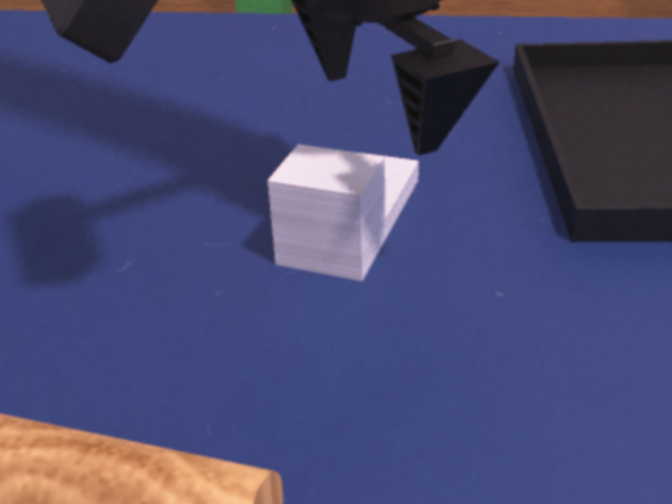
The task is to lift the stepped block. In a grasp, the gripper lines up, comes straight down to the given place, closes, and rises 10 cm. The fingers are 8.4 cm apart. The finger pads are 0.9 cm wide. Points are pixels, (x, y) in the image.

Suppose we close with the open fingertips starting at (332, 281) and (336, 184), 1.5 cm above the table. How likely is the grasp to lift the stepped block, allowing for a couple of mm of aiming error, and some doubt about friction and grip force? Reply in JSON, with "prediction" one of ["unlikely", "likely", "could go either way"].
{"prediction": "likely"}
